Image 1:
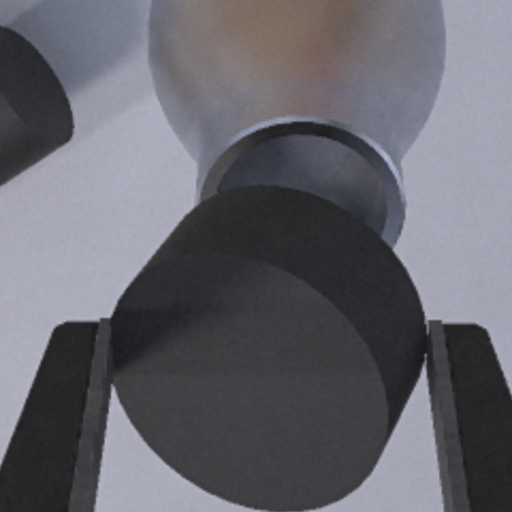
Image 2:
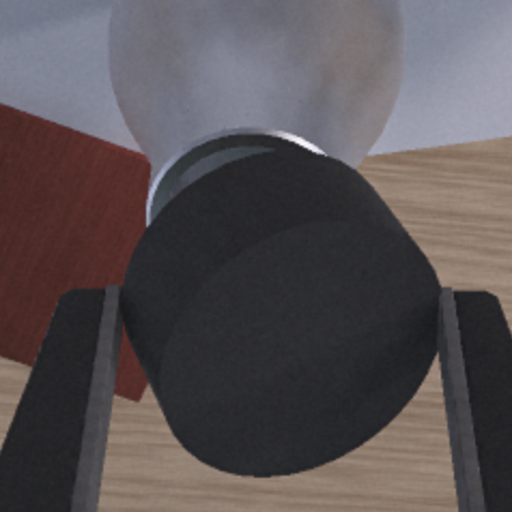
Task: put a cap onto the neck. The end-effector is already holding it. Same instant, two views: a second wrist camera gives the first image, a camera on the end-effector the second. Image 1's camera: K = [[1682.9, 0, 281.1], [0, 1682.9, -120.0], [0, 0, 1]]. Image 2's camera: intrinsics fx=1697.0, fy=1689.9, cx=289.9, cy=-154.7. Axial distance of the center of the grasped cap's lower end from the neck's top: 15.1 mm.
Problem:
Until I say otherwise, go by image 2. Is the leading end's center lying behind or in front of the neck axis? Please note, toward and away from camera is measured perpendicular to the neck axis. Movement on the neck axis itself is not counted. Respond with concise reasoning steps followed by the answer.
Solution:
Image 2: leading end at (258, 273), neck at (251, 220)
Image 1: leading end at (291, 309), neck at (300, 210)
Let g be the gap along the axis, d the offset away from image 2's camera, and s the offset to the right in image 2
s ≈ 1.1 mm
In image 2 it looks 5.7 mm out along the axis: 0.56 g + 0.83 d = 5.7
In image 1 it looks 10.9 mm out along the axis: 0.54 g - 0.84 d - 0.05 s = 10.9
Solving: g = 15.1 mm, d = -3.3 mm
Final answer: in front
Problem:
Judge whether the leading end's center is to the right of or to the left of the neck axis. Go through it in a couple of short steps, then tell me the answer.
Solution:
Leading end at (258, 273), neck at (251, 220)
Gap along the axis ≈ 15.1 mm
Pushed straight on, it lands at (260, 197)
Its miss has a component of 8.8 px to the right
Scale that way ≈ 8.31 px/mm
Offset = 8.8 / 8.31 = 1.1 mm
Final answer: right
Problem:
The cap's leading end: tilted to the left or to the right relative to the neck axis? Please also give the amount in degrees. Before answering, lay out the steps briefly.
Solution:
Leading end at (258, 273)
10 mm back along its center line: (291, 327)
If it were straight, that would be at (257, 330)
The difference has a component of 34.0 px to the right
At about 9.4 px/mm, that's 34.0 / 9.4 = 3.6 mm
Its rear end leans asin(3.6 / 10) = 21° that way, so its leading end points to the left
Final answer: left, 21°
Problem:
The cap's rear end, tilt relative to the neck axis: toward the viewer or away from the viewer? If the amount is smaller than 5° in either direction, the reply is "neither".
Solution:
neither
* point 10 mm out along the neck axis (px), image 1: (301, 258)
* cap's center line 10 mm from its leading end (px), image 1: (258, 361)
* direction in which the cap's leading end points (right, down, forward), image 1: [0.36, -0.33, 0.87]
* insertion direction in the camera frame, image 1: [0.00, -0.37, 0.93]
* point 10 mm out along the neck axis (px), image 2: (249, 270)
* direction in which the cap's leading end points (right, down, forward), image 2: [-0.36, -0.36, 0.86]
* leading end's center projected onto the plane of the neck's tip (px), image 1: (290, 234)
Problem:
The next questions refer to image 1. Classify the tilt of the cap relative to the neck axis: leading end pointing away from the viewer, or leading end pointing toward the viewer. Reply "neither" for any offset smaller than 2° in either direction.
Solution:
neither
